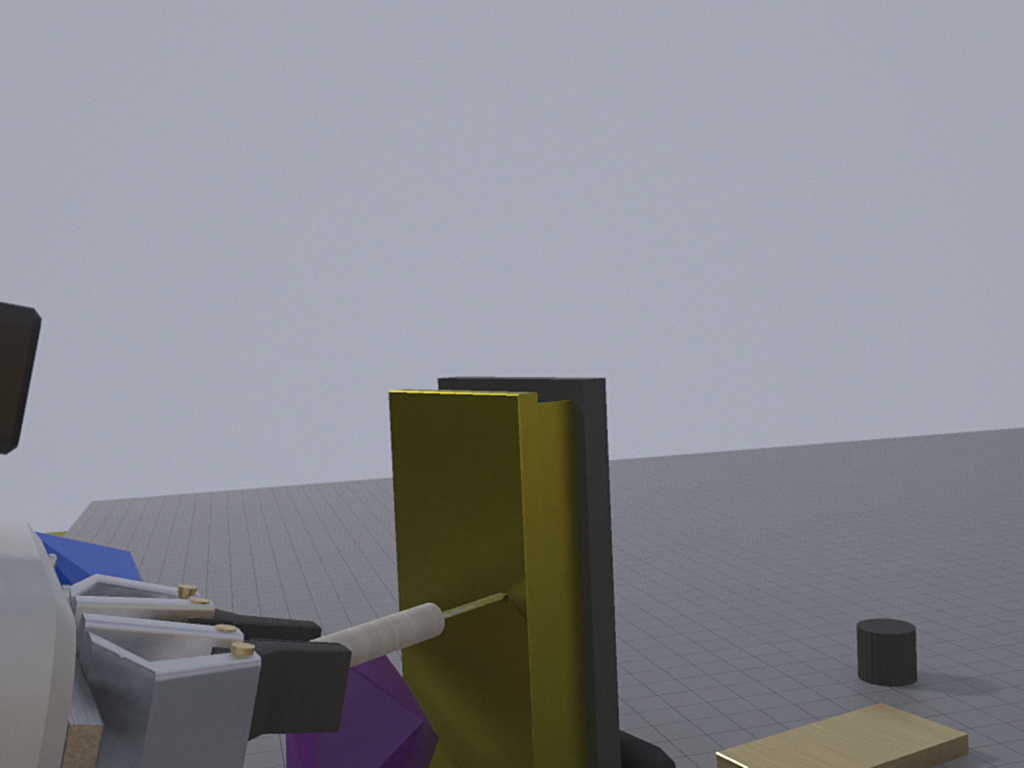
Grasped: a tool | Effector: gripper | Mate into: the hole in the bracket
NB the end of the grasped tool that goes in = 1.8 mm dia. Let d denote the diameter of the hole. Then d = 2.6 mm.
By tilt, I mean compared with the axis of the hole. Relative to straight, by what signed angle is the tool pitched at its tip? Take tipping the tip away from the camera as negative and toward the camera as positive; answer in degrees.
-15°

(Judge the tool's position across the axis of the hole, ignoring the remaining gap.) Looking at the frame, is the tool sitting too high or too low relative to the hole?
Too high

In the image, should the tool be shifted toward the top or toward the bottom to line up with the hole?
Toward the bottom

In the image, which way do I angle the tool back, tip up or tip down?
Tip down

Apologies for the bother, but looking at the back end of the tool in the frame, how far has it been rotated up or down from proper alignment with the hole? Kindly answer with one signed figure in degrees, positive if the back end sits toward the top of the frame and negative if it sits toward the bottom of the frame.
-3°

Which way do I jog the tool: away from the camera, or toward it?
away

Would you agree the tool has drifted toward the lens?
Yes

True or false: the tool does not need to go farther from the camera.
False
